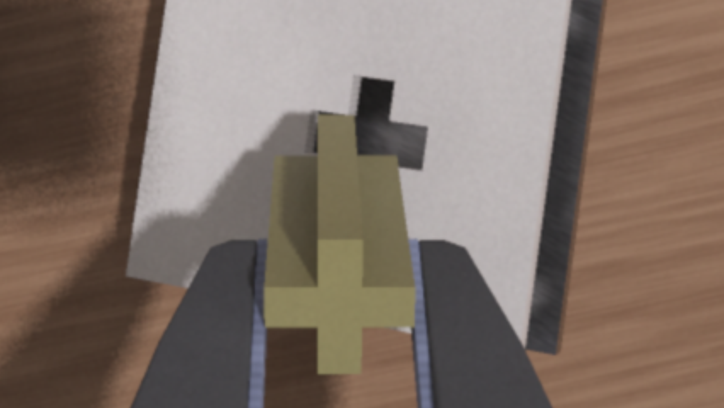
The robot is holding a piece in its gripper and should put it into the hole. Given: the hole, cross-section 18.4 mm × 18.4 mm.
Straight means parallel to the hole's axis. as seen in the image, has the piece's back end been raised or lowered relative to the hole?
it's been lowered.
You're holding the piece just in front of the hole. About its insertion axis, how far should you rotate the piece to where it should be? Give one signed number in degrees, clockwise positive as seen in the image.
+4.4°
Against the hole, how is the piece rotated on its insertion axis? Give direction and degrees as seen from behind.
Anticlockwise 4.4°
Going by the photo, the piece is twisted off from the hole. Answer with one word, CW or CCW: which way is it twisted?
CCW
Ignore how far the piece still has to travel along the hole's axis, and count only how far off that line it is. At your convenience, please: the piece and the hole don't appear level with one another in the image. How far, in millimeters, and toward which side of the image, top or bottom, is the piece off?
Toward the bottom, 4.7 mm
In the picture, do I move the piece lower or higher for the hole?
Move it higher in the picture.
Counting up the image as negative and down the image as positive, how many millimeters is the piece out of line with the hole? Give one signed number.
+4.7 mm
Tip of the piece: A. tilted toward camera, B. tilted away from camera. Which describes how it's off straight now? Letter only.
B
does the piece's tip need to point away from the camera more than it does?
no
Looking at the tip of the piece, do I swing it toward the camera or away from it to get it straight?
Toward
